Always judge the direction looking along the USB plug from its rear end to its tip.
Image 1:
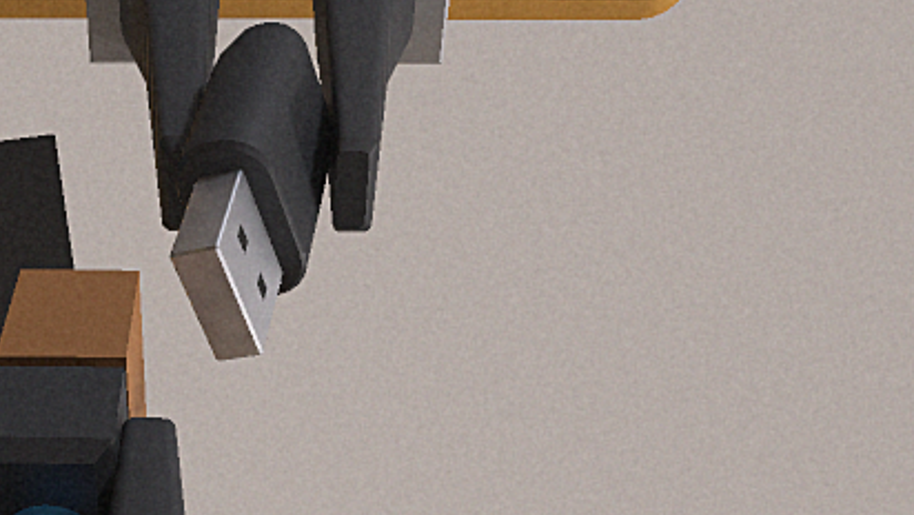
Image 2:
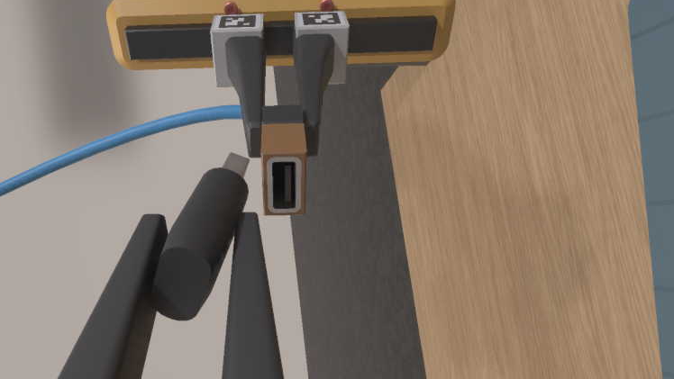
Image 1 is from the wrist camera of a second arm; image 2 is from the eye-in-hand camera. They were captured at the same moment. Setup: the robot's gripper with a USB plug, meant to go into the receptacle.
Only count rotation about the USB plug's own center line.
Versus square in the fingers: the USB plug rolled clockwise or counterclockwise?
Clockwise
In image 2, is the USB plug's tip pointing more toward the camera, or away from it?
Away
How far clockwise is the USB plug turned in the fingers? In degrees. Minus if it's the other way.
20
